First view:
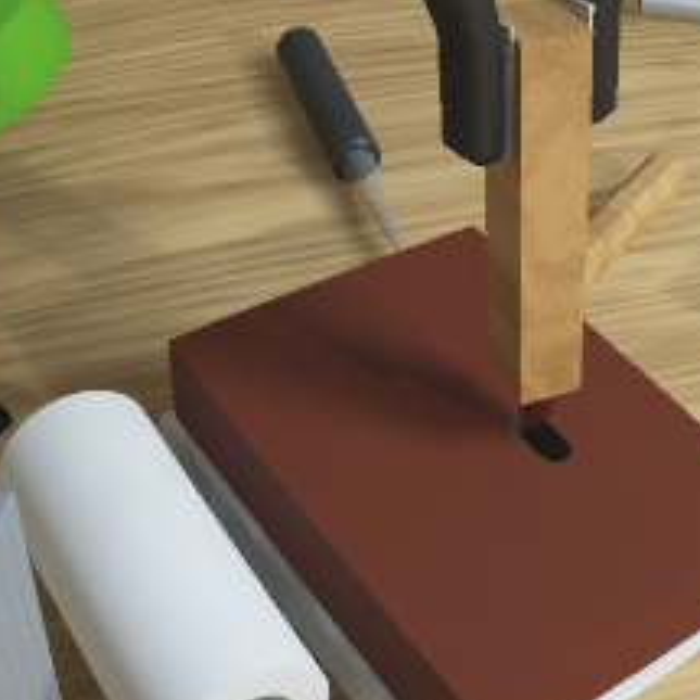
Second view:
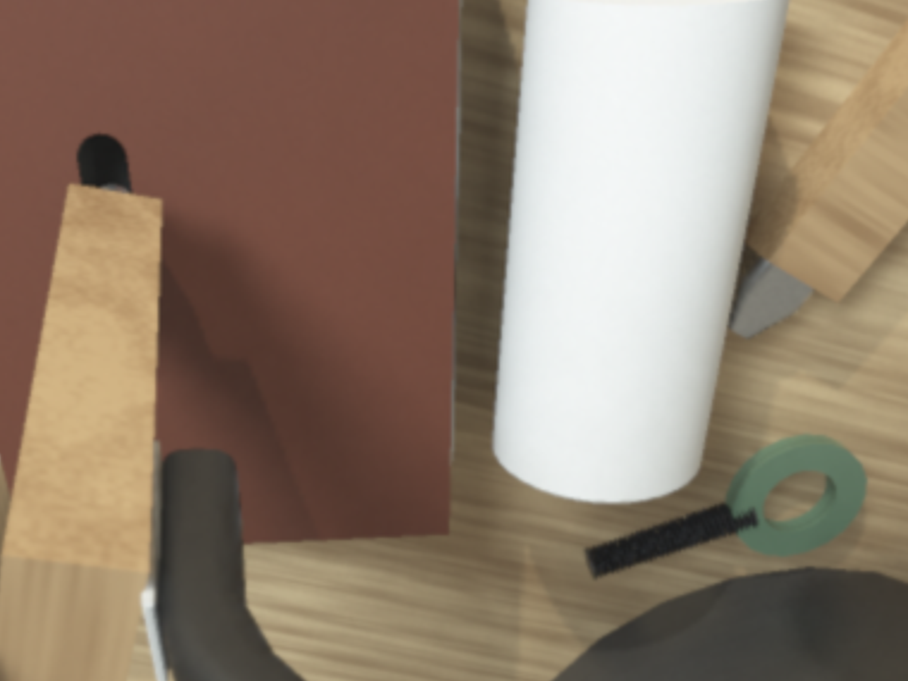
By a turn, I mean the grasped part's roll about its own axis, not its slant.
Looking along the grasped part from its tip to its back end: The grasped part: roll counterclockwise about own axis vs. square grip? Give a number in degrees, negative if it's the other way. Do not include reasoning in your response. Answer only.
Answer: 16
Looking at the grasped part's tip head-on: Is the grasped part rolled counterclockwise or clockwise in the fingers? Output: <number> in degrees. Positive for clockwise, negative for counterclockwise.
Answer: -16
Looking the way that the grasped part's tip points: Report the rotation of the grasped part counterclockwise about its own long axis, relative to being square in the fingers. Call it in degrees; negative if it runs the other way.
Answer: -16
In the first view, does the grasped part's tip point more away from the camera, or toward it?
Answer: Away
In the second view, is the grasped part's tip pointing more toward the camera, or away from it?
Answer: Away
